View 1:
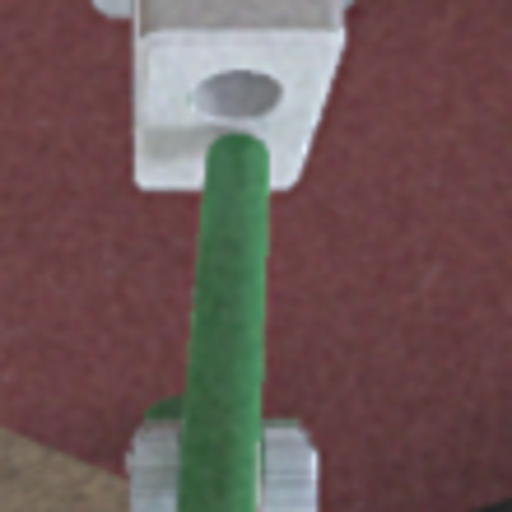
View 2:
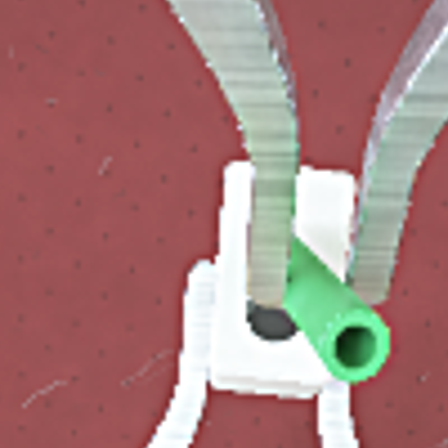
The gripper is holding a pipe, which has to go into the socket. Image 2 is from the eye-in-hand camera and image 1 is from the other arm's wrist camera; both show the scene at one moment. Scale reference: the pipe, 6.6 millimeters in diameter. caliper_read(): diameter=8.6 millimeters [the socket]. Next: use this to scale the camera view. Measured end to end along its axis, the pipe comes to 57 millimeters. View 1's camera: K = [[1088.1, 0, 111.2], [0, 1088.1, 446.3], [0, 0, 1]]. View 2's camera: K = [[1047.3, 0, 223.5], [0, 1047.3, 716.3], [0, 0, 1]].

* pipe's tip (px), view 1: (237, 158)
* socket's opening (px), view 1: (236, 98)
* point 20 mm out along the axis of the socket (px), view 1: (242, 292)
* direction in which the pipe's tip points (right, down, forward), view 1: [0.11, -0.82, 0.56]
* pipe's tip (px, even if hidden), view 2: (275, 250)
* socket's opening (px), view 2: (275, 311)
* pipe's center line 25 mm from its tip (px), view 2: (302, 283)
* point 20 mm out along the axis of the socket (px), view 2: (285, 283)
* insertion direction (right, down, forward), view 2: [-0.02, -0.21, 0.98]
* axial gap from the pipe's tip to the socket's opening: 2 mm
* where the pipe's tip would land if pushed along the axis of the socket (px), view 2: (274, 253)
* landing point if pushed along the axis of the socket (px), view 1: (237, 139)
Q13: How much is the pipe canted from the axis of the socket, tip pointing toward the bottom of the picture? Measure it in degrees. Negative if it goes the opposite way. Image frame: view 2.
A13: -20
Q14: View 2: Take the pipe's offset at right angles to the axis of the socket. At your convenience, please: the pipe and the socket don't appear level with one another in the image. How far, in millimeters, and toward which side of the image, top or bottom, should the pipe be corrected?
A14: Toward the bottom, 8 mm
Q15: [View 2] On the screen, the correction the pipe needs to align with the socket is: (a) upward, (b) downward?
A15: (b) downward
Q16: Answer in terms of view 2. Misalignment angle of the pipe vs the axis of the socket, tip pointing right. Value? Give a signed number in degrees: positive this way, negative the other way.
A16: -4
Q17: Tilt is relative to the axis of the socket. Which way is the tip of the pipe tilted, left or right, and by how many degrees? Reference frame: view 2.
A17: Left, 4 degrees
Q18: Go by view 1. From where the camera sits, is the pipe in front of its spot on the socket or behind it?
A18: behind
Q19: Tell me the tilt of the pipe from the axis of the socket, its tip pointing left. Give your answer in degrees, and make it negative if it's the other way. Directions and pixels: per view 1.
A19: -4
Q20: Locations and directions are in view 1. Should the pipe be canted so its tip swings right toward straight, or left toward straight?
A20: Left
